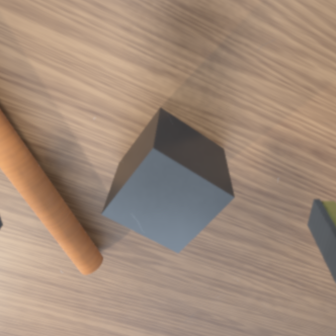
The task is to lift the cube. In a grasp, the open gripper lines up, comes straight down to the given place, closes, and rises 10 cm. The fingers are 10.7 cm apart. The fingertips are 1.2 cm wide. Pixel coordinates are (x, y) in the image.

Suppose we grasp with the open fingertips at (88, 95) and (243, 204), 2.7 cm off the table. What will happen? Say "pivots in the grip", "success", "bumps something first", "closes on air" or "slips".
success
